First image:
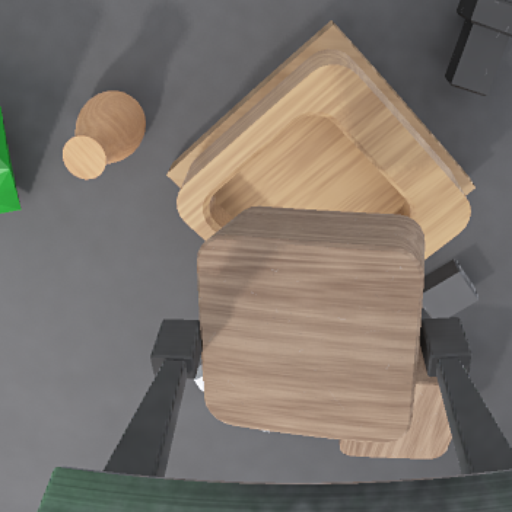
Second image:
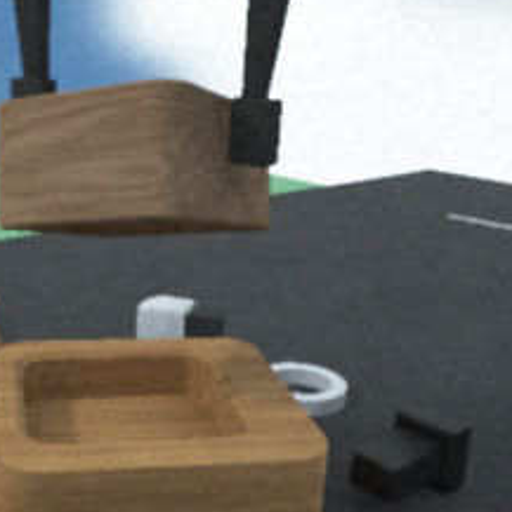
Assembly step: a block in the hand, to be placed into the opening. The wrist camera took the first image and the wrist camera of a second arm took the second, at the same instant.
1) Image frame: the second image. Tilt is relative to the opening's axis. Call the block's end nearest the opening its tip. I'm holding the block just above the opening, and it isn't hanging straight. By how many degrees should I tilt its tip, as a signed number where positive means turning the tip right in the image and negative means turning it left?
-3°

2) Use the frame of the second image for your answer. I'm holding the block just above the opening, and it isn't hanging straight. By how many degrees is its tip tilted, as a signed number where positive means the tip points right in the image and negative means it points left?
3°

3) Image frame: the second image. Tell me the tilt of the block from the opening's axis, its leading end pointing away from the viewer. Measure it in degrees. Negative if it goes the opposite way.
-17

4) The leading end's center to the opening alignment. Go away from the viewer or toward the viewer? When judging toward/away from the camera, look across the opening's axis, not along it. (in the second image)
away
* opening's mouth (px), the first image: (310,214)
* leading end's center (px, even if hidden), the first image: (326,300)
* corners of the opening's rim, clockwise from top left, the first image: (198,209), (316,106), (421,217), (305,305)
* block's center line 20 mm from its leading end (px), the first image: (312,329)
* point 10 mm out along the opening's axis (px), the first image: (311,228)
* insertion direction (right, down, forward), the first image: [-0.04, -0.34, 0.94]
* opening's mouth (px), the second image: (127,389)
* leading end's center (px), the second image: (138,229)
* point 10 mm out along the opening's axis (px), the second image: (129,354)
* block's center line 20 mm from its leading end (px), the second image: (137,149)
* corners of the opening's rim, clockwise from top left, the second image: (20,353), (204,349), (255,432), (27,441)
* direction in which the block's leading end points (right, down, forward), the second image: [0.01, 1.00, -0.02]
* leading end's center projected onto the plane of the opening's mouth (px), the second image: (131,397)
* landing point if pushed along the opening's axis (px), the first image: (320,223)
